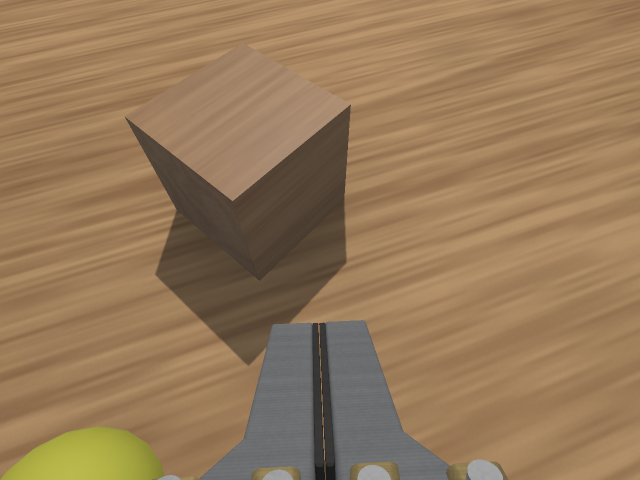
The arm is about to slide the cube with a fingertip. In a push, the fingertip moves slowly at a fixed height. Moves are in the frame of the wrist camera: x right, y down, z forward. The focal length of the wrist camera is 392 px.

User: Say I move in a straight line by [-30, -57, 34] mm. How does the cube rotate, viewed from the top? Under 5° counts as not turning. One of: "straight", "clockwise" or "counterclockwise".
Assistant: clockwise
